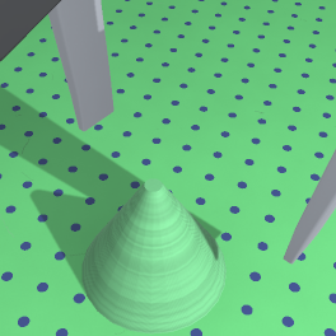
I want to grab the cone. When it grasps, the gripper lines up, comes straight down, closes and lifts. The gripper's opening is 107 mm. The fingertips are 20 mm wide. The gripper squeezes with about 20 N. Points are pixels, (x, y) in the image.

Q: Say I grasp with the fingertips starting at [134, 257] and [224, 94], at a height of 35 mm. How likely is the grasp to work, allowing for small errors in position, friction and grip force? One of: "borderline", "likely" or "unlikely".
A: borderline
